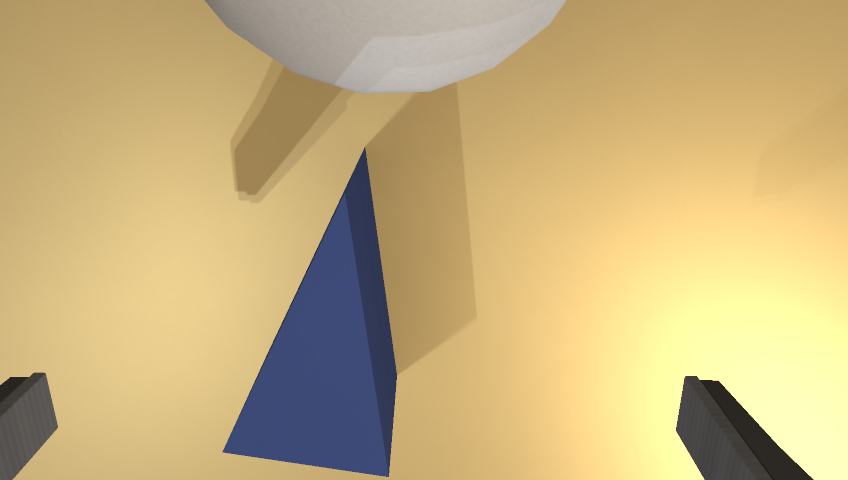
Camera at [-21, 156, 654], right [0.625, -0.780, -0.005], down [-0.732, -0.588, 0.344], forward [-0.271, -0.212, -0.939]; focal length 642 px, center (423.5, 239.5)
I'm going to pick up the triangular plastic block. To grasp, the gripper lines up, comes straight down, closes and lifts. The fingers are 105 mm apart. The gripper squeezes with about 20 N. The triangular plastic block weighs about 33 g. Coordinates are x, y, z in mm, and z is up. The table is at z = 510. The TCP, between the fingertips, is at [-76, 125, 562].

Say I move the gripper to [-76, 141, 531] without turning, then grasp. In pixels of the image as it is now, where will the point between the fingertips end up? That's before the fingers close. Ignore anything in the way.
[318, 272]

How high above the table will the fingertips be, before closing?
21 mm

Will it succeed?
Yes

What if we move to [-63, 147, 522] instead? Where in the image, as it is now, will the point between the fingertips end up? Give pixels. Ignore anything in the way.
[337, 195]

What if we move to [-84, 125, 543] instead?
[351, 371]

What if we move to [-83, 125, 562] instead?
[341, 428]

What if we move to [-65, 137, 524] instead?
[370, 234]
